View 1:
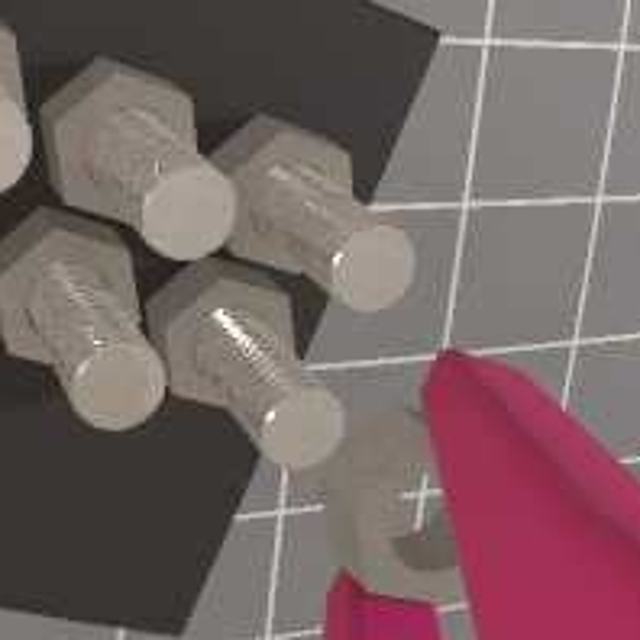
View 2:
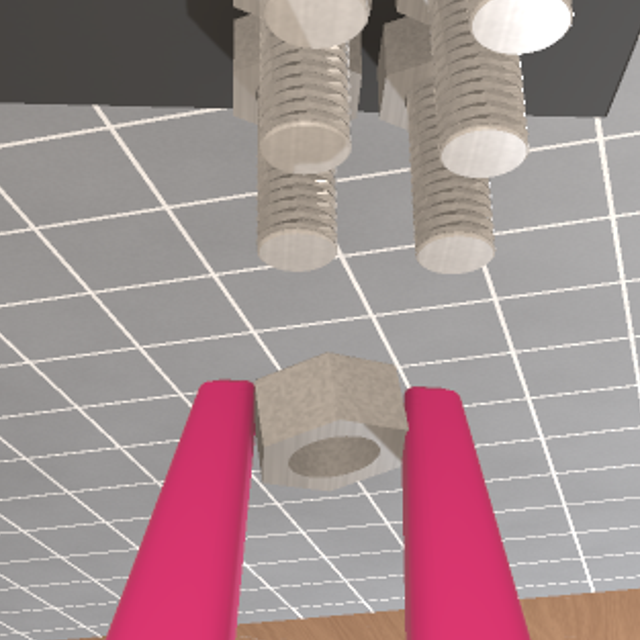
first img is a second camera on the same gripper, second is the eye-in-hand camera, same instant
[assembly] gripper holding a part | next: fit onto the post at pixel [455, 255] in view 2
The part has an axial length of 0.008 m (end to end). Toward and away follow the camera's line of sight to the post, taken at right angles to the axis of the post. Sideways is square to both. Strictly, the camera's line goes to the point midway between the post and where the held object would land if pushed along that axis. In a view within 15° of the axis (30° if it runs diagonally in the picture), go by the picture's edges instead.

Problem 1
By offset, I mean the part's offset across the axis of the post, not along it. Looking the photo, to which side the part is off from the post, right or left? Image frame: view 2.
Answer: Left

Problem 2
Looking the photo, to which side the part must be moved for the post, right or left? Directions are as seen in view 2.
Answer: Right

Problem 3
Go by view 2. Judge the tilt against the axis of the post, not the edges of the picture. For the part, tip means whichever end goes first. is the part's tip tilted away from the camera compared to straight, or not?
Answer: yes

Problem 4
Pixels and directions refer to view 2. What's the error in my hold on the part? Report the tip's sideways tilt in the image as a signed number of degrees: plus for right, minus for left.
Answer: -8.0°

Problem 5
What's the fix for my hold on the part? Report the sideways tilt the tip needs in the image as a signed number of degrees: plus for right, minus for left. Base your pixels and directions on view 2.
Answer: 8.0°

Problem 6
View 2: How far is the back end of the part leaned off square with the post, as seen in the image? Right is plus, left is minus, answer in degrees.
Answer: 8.0°
